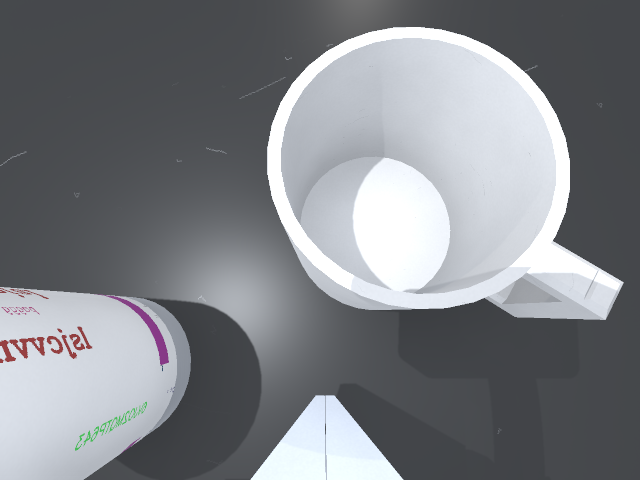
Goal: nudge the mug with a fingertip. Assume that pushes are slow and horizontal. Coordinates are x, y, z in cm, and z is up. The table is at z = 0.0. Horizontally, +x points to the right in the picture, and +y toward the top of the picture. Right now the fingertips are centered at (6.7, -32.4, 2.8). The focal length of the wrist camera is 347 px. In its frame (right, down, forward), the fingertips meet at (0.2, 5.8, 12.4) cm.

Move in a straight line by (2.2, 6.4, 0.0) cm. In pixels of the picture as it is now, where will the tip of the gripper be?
(379, 227)

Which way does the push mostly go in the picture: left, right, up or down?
up

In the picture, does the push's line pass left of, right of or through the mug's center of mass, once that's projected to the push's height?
Left of it

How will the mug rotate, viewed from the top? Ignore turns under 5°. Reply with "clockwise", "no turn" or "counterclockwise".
clockwise

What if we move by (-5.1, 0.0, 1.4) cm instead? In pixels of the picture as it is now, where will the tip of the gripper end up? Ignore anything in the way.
(166, 413)

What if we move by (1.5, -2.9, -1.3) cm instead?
(365, 478)

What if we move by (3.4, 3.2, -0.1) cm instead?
(415, 311)

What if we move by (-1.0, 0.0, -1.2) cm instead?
(299, 394)
